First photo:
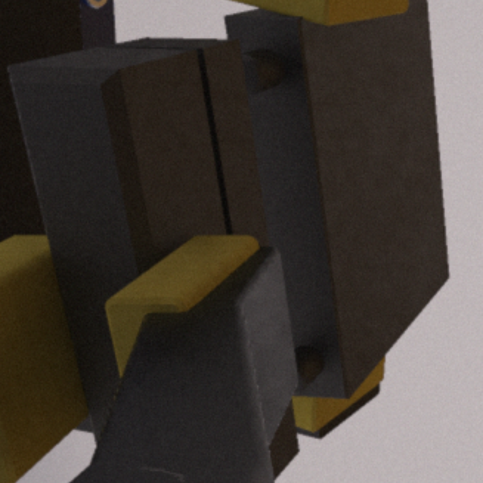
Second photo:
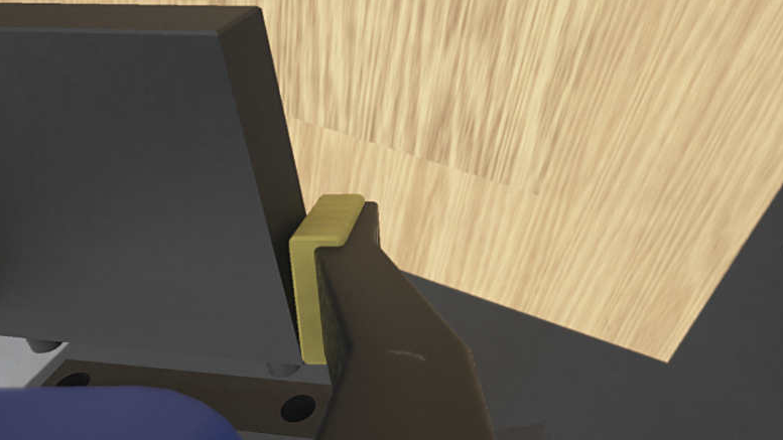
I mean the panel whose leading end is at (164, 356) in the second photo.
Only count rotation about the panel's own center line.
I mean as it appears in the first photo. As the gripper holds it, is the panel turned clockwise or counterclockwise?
counterclockwise

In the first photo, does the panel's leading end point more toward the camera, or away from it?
toward
